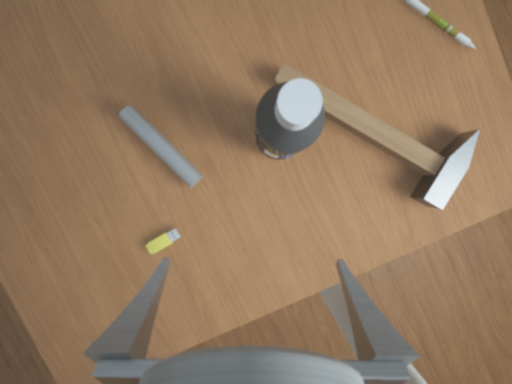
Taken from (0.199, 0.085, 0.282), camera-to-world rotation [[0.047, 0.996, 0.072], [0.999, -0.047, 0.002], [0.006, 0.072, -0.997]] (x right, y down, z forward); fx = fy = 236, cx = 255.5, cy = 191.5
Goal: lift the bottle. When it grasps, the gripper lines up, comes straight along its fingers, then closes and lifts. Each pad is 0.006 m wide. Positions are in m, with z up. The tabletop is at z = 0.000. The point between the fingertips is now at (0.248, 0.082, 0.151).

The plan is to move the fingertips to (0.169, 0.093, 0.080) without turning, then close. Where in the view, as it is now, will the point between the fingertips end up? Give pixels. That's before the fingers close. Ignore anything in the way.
(262, 139)

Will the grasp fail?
Yes
